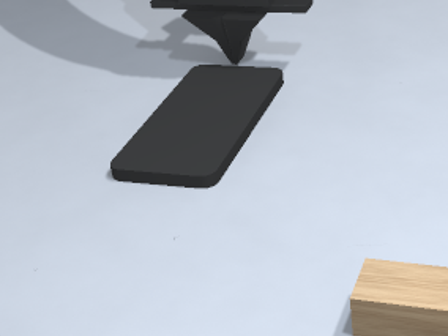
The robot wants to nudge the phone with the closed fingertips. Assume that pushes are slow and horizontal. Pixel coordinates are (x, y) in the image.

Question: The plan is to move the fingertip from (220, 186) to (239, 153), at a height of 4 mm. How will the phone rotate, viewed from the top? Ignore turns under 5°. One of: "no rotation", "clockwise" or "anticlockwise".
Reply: no rotation
